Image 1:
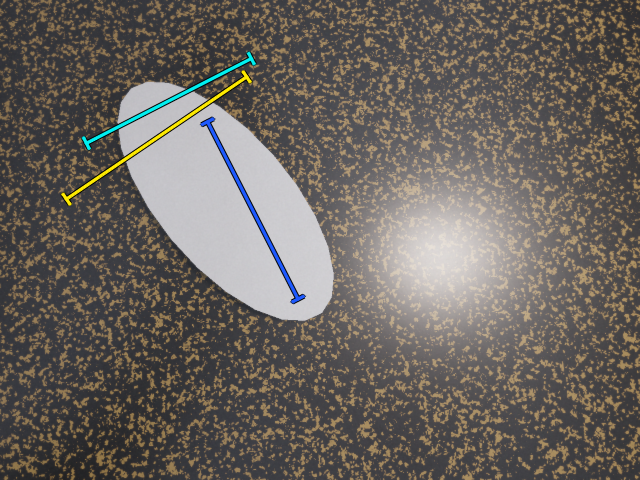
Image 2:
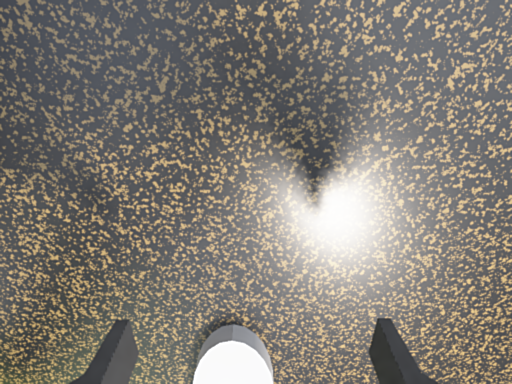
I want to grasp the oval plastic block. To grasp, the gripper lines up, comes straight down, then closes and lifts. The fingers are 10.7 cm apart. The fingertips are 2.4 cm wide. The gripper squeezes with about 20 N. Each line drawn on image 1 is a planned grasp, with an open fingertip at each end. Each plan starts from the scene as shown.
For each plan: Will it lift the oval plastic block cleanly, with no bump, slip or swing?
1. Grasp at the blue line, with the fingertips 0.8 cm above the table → No
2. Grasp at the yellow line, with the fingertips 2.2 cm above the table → No
